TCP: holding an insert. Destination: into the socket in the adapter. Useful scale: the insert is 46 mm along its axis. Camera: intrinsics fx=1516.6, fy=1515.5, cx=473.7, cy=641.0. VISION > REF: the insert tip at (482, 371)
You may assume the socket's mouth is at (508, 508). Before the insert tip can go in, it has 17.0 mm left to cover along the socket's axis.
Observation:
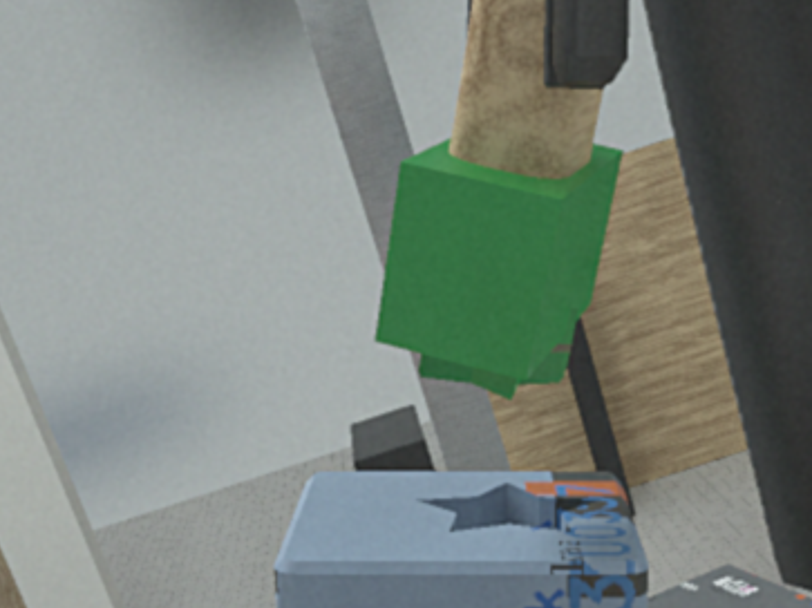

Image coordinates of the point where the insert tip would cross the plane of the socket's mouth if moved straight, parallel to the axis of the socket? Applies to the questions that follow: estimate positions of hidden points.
(481, 511)

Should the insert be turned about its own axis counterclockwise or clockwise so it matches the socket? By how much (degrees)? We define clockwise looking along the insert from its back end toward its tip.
15° counterclockwise

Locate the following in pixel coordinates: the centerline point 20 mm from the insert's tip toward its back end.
(513, 200)

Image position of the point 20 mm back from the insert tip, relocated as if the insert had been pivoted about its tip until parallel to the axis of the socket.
(482, 194)

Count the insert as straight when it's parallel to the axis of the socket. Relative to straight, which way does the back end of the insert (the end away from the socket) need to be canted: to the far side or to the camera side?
Far side

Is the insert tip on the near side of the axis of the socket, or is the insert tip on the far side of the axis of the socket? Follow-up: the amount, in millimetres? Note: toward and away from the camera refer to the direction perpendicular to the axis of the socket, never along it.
1 mm to the near side

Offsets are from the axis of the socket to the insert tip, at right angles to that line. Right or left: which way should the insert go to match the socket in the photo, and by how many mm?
Right, 3 mm

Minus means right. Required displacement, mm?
-3 mm
